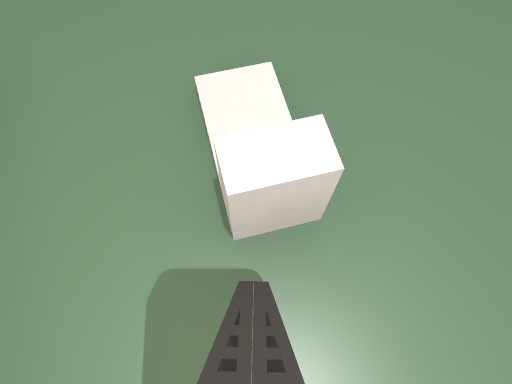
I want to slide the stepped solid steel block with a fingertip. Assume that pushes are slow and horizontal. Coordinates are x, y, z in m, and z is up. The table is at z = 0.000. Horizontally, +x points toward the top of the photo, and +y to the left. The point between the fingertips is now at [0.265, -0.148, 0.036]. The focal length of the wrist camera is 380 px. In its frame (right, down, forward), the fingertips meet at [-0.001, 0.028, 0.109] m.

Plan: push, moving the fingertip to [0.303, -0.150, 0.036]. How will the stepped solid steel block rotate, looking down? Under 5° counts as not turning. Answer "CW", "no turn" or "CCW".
no turn
